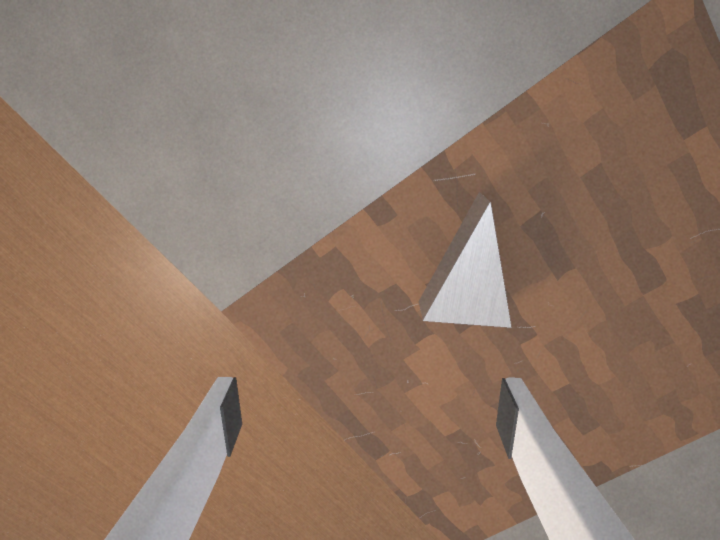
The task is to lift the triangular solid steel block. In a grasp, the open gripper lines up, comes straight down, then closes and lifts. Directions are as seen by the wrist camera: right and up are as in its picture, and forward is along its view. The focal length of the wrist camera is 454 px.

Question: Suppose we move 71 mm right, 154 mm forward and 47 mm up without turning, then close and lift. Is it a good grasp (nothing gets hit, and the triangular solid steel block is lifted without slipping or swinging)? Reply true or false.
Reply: true
